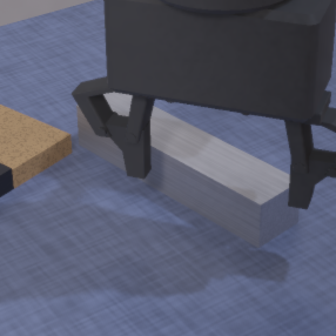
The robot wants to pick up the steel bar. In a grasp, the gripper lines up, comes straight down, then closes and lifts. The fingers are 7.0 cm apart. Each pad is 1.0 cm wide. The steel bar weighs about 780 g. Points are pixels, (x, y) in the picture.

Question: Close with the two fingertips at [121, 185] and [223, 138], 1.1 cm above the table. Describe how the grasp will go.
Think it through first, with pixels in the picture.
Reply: Way in: clear.
The fingers overlap it by 1.4 cm from their tips.
Width at the pads: 3.0 cm
Once gripped, the pads press on it about 5° from head-on.
Weight: about 780 g
Center of mass: [182, 161], 0.4 cm horizontally from the middle of where it's gripped
The pads can hold that.
Answer: It's held firmly, and lifts cleanly.
